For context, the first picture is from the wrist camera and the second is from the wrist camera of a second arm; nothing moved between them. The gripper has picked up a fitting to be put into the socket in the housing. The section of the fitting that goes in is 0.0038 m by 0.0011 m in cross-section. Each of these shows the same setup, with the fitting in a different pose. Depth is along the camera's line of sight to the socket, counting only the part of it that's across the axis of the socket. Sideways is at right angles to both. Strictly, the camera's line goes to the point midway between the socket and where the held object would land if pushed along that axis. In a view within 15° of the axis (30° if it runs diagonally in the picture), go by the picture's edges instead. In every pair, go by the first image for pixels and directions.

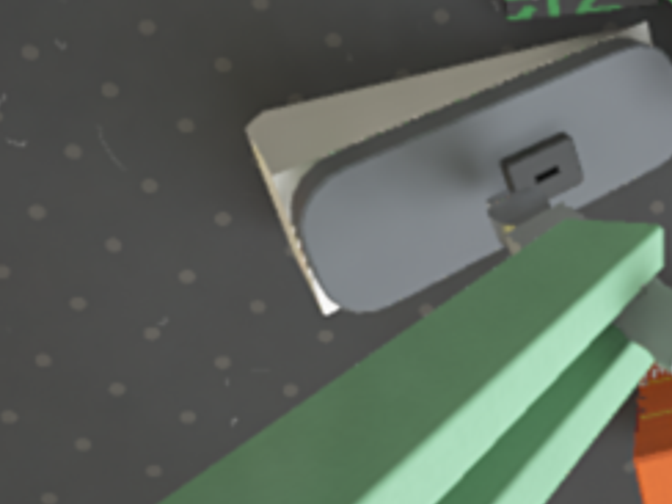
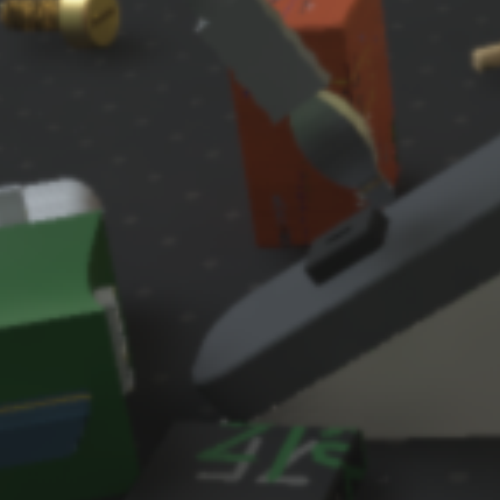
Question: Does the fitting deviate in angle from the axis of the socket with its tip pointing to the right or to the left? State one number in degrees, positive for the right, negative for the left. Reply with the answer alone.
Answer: 0.9
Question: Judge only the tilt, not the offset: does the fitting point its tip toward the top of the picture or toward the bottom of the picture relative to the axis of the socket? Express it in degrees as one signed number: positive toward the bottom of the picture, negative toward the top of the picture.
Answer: 3.8

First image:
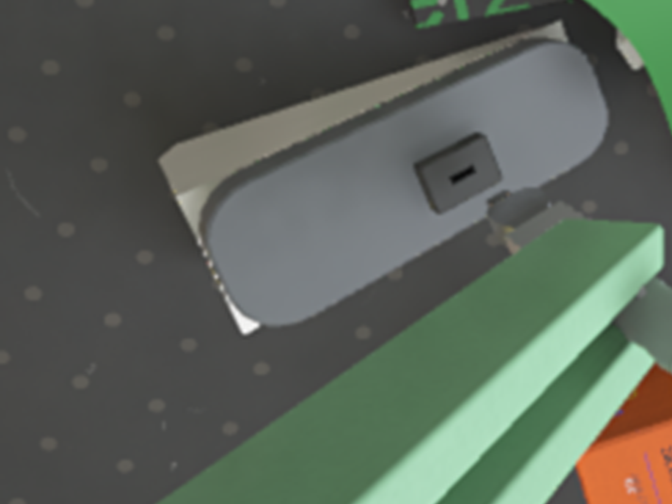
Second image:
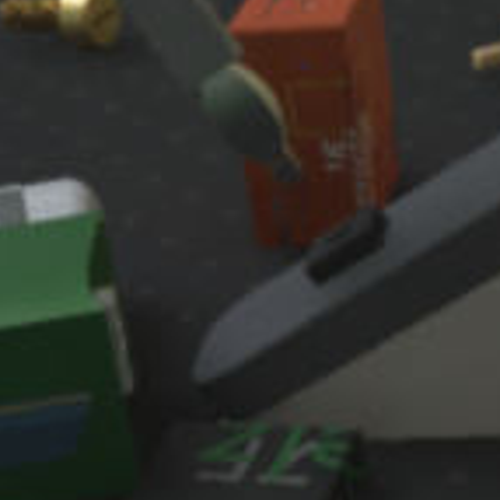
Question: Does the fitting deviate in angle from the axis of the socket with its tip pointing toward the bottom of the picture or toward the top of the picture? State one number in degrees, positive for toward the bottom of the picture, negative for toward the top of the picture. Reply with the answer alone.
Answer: -2.3
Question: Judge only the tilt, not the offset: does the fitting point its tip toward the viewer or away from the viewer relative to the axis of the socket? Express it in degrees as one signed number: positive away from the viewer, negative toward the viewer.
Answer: 1.5
